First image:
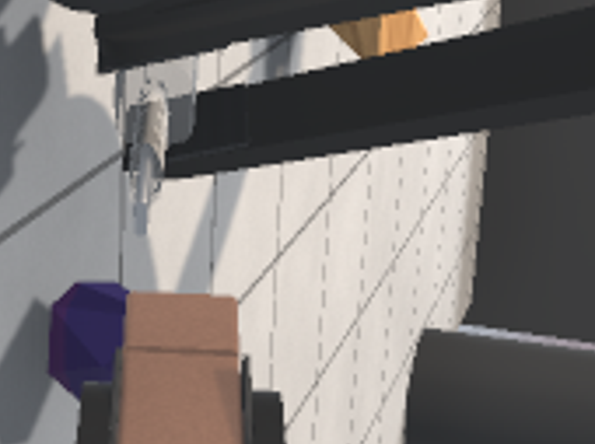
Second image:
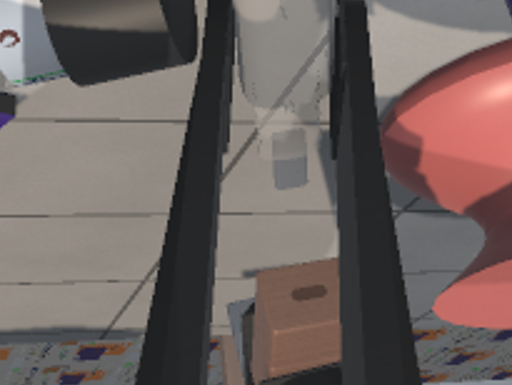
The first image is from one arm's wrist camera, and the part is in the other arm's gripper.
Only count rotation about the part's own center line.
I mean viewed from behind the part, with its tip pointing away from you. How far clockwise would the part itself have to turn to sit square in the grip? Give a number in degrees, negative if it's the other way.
13

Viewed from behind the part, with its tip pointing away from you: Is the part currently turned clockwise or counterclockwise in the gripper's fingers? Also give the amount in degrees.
13 degrees counterclockwise
